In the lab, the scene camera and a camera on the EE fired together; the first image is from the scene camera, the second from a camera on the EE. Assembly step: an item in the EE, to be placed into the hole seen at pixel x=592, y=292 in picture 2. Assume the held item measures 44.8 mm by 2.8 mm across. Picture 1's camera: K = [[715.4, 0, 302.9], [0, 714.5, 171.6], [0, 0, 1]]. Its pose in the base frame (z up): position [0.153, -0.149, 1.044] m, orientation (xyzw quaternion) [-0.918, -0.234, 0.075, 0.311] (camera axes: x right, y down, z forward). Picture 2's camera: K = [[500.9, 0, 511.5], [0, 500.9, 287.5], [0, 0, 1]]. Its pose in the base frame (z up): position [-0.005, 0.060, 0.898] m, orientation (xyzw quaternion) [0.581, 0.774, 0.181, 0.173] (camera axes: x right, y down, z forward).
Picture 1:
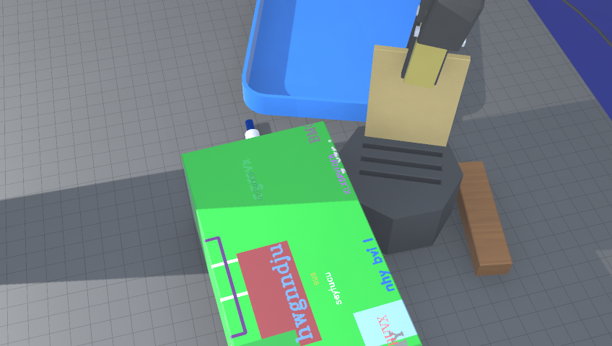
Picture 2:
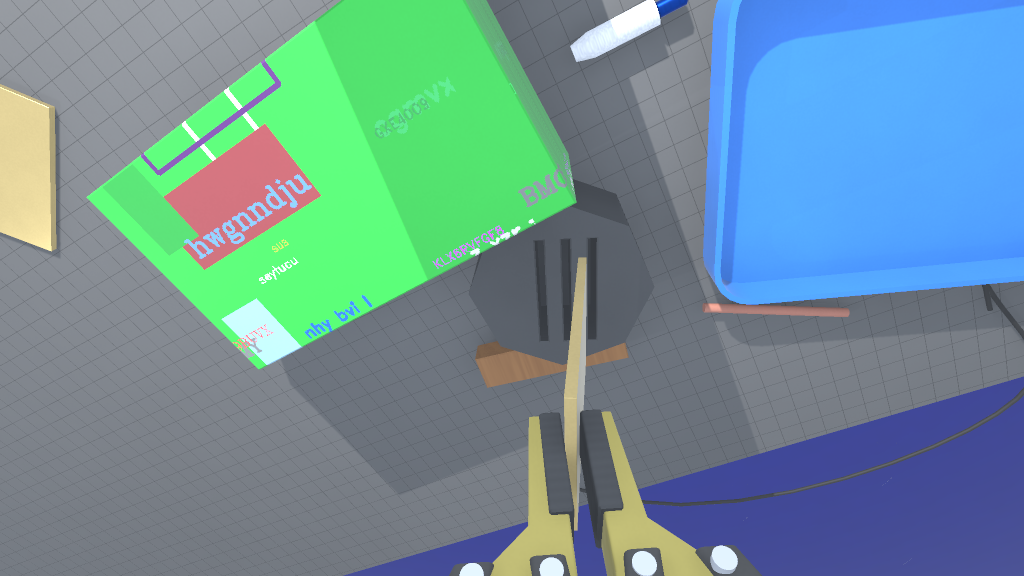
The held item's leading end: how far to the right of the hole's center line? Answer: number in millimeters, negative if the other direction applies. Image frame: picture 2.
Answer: -5
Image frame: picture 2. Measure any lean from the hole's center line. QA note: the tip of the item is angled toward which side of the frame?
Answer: Right
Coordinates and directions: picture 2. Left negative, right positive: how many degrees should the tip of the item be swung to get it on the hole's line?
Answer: -5.8°
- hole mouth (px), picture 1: (402, 149)
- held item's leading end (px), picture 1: (405, 139)
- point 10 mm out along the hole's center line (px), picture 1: (404, 138)
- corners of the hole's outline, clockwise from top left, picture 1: (363, 142), (442, 152), (442, 156), (362, 146)
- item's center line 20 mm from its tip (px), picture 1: (409, 118)
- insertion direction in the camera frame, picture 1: [-0.01, 0.61, 0.80]
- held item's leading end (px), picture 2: (582, 312)
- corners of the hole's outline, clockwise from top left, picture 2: (587, 238), (596, 238), (596, 340), (588, 340)
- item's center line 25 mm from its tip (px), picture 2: (579, 353)
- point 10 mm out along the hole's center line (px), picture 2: (594, 305)
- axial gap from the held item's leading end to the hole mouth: 15 mm
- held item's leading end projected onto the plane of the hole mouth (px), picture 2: (579, 293)
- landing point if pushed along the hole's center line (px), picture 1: (402, 156)
